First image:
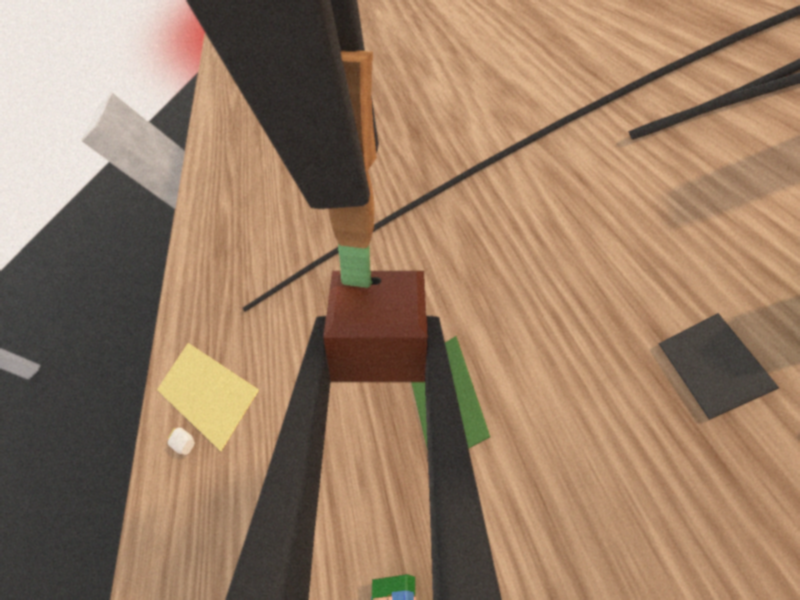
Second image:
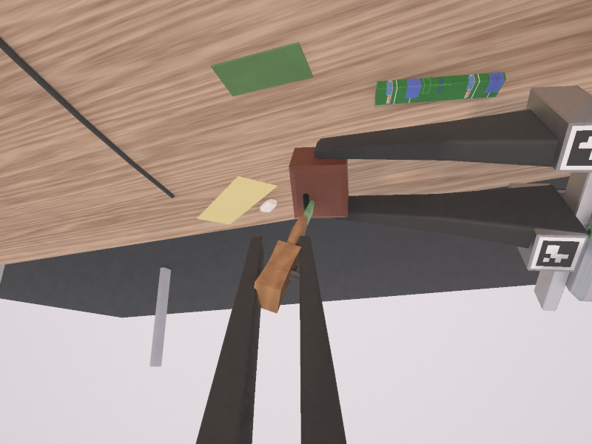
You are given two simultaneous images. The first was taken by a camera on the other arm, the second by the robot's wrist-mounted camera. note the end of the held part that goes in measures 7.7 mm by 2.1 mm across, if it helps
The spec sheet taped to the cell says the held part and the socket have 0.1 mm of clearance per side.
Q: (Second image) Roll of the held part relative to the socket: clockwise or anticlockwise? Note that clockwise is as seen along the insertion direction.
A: Clockwise
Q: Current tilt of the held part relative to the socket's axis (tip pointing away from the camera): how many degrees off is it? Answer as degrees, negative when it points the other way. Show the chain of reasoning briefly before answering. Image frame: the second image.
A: Tip at (311, 207)
50 mm back along its center line: (269, 291)
If it were straight, that would be at (296, 292)
The difference has a component of 5.5 px further from the camera
At about 2.36 px/mm, that's 5.5 / 2.36 = 2.3 mm
Its tail end leans asin(2.3 / 50) = 3° that way, so its tip points nearer to the camera
Final answer: -3
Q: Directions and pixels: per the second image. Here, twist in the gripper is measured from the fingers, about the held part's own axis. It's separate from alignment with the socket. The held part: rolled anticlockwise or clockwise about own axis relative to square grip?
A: Clockwise
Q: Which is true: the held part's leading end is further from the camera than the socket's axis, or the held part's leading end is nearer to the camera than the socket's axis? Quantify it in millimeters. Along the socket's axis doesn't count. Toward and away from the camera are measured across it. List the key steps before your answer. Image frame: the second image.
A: The second image: tip at (311, 207), socket at (306, 202)
The first image: tip at (356, 283), socket at (364, 280)
Let g be the gap along the axis, d the offset away from the second image's camera, and s the offset to the right in the second image
s ≈ 2.4 mm
In the second image it looks 1.7 mm out along the axis: 0.52 g + 0.86 d - 0.01 s = 1.7
In the first image it looks -0.6 mm out along the axis: 0.71 g + 0.23 d - 0.67 s = -0.6
Solving: g = 1.0 mm, d = 1.4 mm
Final answer: 1.4 mm further
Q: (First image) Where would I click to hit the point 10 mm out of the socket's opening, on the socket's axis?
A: (362, 251)
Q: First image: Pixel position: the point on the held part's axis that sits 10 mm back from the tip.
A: (354, 249)
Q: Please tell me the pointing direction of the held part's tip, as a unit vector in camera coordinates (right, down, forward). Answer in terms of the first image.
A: [0.01, 0.80, 0.60]
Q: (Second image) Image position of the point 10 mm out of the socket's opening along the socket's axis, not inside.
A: (303, 215)
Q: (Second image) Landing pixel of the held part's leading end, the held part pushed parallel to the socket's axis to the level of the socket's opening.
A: (311, 206)
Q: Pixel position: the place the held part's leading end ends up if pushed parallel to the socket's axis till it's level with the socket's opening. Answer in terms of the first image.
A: (356, 286)
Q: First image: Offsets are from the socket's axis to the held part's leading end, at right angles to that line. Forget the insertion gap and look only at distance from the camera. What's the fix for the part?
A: Move it away from the camera.
